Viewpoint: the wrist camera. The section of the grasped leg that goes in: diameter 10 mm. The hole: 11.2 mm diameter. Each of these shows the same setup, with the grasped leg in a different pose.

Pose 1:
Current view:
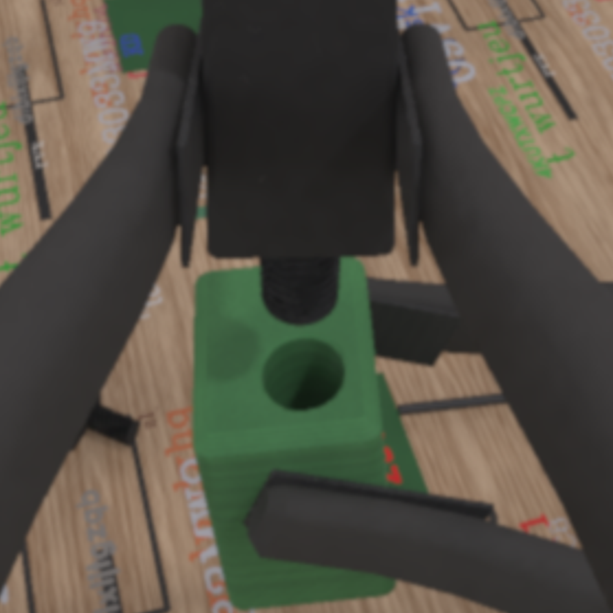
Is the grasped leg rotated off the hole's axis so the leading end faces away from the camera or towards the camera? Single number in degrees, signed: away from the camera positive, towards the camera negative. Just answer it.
1
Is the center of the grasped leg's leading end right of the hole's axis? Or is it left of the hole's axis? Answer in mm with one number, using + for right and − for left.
1.0
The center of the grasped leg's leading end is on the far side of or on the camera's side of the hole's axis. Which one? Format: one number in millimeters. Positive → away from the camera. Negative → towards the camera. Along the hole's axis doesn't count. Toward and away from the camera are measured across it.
-1.9
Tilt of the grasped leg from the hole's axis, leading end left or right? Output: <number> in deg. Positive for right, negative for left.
-5
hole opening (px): (302, 371)

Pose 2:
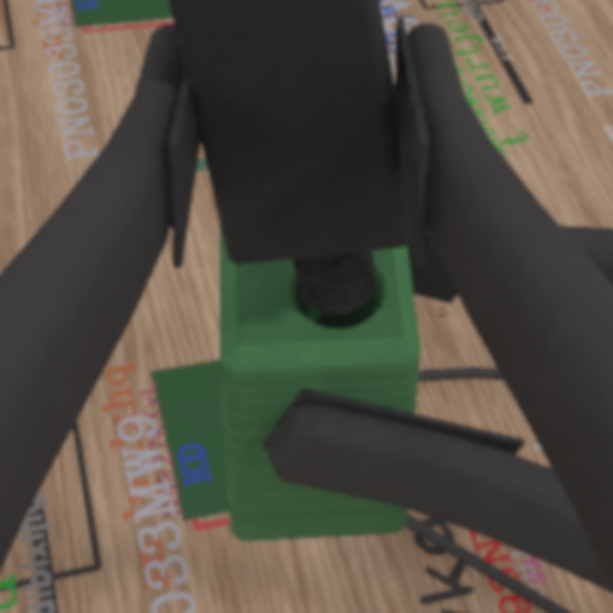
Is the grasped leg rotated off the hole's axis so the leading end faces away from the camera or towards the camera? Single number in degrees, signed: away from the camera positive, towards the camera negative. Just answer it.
3
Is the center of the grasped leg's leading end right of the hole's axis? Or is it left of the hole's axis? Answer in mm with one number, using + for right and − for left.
0.0
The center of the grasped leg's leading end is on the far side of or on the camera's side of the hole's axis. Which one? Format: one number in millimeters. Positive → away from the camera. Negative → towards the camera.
-0.3
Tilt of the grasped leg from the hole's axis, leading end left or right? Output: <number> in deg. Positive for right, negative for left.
8
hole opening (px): (337, 288)

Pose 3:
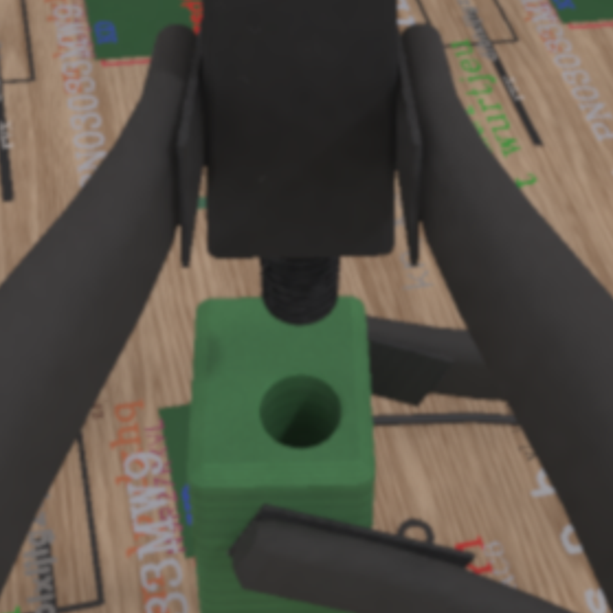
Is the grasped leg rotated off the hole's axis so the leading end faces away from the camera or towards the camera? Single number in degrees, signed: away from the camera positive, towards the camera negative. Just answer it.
0
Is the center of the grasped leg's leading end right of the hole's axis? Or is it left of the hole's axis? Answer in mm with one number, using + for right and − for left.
0.0
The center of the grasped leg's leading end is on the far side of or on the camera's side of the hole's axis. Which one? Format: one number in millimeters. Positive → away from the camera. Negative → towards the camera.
0.0
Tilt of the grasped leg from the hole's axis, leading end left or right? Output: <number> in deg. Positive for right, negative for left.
0
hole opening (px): (300, 408)

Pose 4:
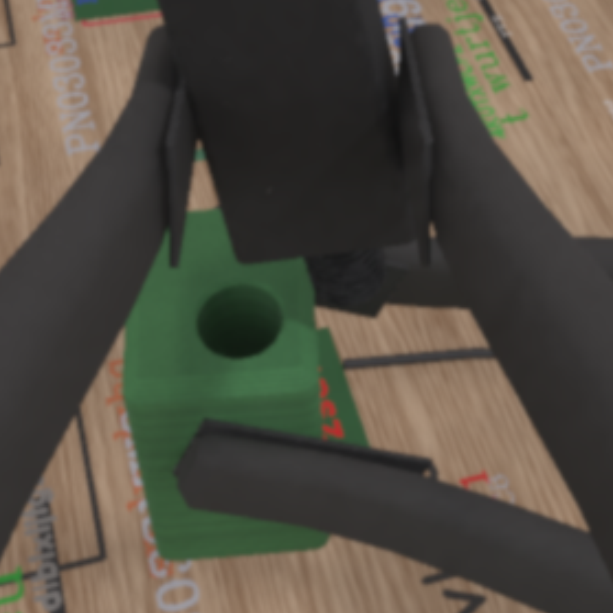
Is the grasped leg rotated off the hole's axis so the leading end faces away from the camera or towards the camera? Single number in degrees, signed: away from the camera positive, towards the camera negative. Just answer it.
3
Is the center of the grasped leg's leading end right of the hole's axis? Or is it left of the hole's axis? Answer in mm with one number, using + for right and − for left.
14.4
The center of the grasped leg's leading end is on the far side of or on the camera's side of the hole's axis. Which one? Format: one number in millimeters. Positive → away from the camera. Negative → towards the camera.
0.4
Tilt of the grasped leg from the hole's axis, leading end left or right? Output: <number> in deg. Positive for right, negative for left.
8
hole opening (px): (239, 318)
